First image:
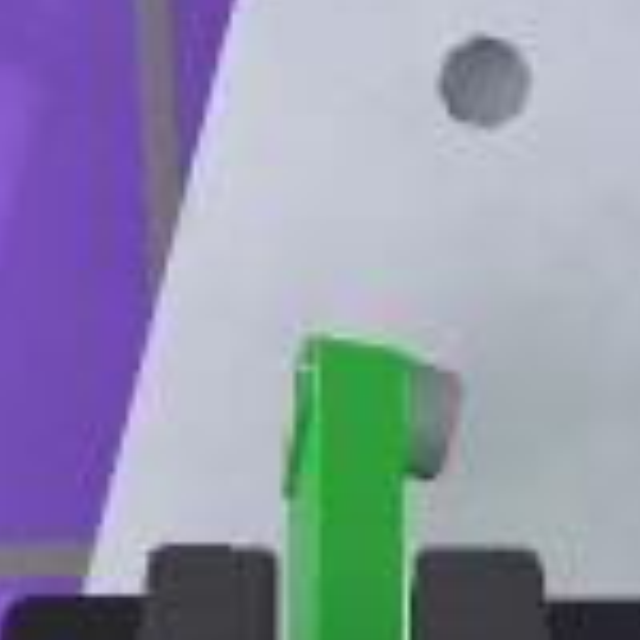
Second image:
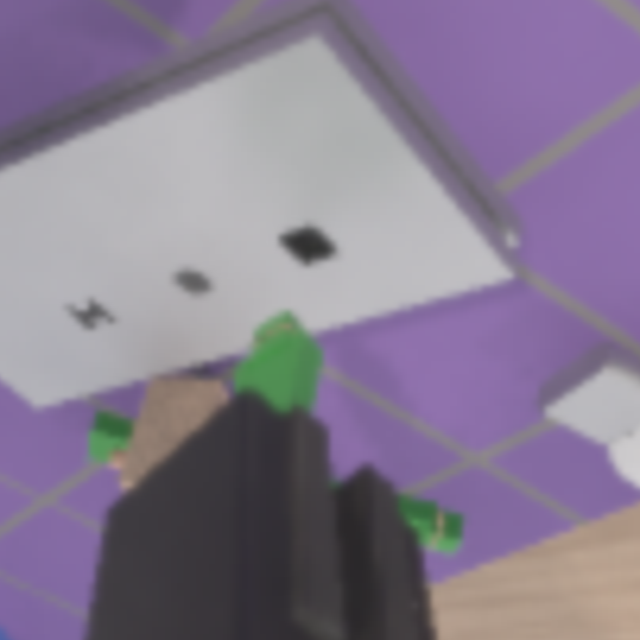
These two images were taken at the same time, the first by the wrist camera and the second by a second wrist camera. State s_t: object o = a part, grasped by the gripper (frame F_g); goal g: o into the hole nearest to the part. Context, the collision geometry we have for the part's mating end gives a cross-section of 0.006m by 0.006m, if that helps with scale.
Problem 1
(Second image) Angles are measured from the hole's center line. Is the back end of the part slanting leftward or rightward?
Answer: It slants rightward.

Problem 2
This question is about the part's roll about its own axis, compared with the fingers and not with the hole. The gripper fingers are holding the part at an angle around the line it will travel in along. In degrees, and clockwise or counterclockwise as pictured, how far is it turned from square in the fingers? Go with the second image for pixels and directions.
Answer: 9 degrees, clockwise

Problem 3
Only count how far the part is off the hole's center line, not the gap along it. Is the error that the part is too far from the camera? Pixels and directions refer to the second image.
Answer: Yes

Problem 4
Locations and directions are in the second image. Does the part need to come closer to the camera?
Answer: Yes.

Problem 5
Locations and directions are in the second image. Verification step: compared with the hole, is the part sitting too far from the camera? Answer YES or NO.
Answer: YES

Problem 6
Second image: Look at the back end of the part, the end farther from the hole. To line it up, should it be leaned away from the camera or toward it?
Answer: Away
